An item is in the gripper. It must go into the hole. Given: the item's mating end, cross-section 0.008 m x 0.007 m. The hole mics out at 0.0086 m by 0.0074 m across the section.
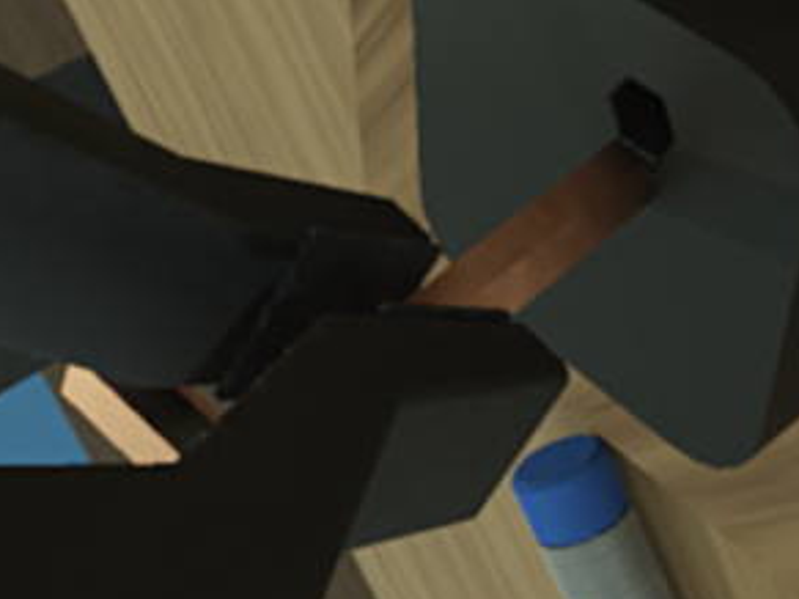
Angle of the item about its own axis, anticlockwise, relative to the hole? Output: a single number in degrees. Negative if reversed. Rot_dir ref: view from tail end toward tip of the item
-4

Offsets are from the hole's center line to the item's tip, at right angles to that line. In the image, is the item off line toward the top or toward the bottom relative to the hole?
Toward the bottom

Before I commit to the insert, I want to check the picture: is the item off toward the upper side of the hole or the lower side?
It's off toward the lower side in the picture.

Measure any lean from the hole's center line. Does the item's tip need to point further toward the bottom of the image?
Yes

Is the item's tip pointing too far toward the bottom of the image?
No

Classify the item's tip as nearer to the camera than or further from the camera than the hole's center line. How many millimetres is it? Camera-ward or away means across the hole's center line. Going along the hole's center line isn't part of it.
further, 5.0 mm

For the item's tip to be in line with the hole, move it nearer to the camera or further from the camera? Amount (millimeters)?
nearer, 5.0 mm

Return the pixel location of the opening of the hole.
(640, 119)

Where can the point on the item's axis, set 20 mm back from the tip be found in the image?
(489, 283)

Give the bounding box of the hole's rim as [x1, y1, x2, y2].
[610, 80, 672, 158]

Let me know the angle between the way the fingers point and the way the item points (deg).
41°

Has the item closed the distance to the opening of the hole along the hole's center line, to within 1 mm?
yes

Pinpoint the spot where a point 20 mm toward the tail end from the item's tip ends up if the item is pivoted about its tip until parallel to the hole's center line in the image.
(481, 267)

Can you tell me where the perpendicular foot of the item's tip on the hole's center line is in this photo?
(637, 121)

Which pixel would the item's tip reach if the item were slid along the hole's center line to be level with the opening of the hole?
(634, 169)

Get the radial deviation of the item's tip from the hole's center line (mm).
6.3 mm
